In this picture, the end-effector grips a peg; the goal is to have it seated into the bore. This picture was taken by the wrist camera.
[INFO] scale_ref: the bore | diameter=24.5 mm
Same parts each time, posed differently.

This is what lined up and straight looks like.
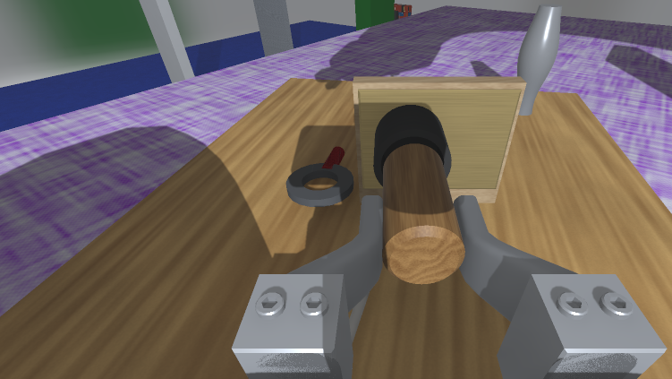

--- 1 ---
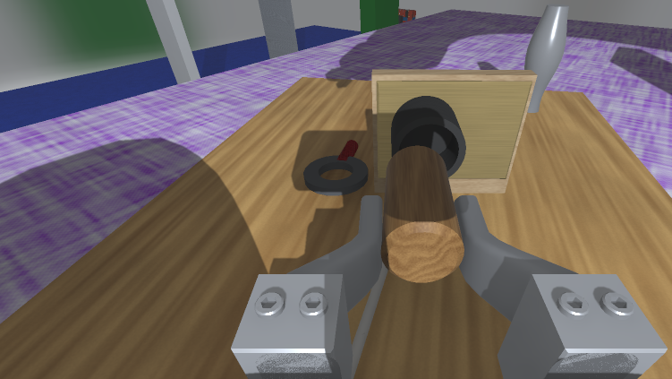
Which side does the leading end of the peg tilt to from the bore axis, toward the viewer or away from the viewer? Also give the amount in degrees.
2.2° away

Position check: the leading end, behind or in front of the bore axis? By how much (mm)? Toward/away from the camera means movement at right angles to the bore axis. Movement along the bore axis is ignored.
0.7 mm behind
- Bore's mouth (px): [428, 152]
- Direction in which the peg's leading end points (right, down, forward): [0.04, -0.61, 0.79]

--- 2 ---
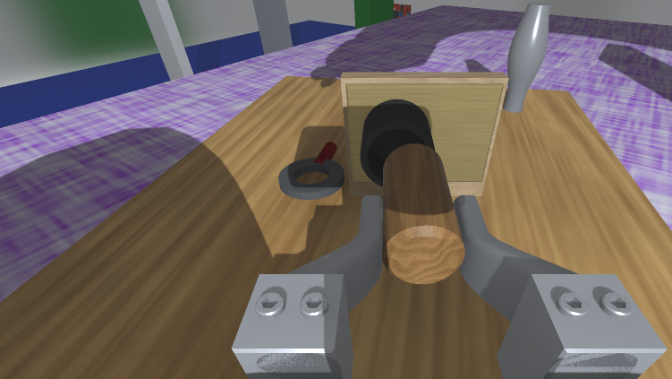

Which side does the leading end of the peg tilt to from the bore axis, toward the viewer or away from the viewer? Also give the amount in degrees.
0.0°

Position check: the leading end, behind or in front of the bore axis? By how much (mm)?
0.7 mm behind
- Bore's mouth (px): [397, 158]
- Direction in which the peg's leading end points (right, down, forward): [0.00, -0.64, 0.76]

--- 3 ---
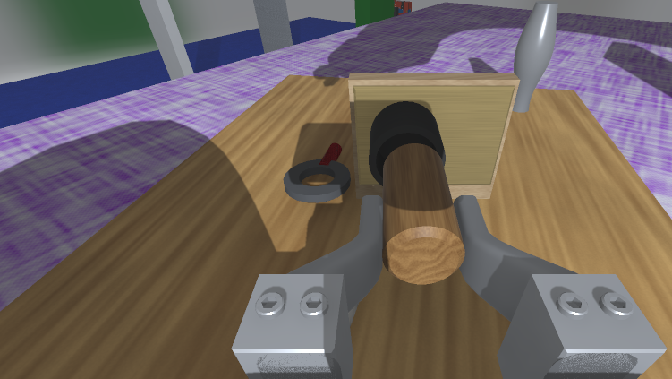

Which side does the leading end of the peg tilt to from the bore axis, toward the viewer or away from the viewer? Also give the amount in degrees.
0.0°

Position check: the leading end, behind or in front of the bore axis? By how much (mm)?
0.3 mm behind
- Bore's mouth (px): [406, 161]
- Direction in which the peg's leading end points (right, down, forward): [0.00, -0.65, 0.76]
